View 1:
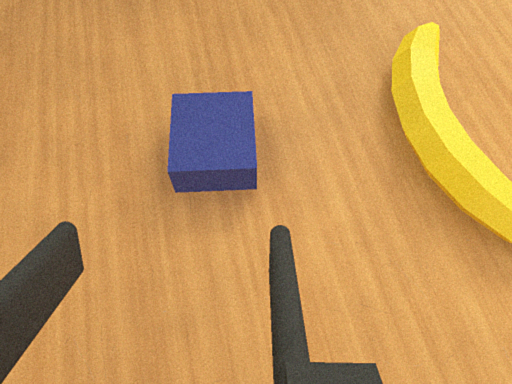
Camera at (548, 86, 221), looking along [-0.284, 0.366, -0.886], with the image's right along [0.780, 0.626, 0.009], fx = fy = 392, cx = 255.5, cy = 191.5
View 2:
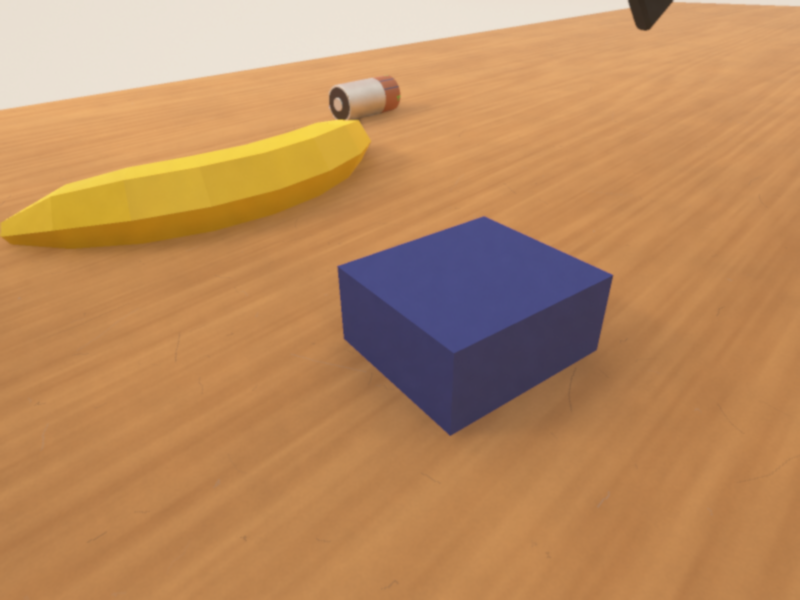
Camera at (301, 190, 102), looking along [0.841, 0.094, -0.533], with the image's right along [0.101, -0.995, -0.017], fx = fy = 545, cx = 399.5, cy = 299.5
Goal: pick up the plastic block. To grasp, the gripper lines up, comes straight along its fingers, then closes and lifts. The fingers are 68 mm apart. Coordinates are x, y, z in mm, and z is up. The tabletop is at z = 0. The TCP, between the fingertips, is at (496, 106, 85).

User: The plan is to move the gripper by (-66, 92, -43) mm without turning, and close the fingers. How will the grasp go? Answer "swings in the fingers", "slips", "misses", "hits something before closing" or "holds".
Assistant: misses

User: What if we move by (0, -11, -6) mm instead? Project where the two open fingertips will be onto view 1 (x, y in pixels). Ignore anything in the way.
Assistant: (65, 275) and (250, 278)

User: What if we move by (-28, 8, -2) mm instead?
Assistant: (53, 192) and (225, 195)

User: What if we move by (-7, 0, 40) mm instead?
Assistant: (10, 183) and (254, 187)

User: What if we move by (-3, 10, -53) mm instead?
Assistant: (134, 265) and (271, 267)

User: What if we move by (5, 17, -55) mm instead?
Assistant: (158, 265) and (294, 267)

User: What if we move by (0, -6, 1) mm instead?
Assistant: (68, 257) and (259, 261)

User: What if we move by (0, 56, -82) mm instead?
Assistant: (208, 224) and (321, 226)
